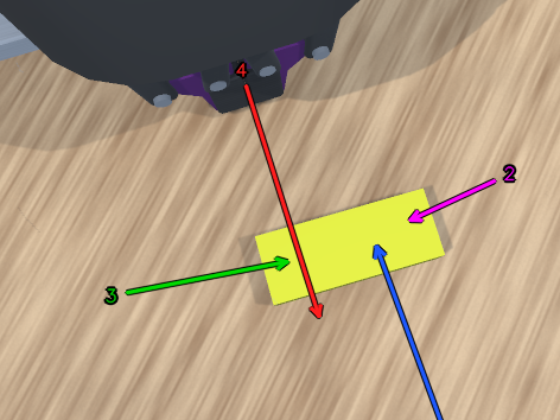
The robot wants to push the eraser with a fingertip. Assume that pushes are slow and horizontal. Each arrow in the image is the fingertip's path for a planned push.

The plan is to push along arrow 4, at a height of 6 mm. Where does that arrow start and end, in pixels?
From [246, 86] to [318, 316]

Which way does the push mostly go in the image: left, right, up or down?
down

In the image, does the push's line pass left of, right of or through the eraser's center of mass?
Left of it

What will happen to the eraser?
It slides, and turns counterclockwise by about 55° (seen from above).
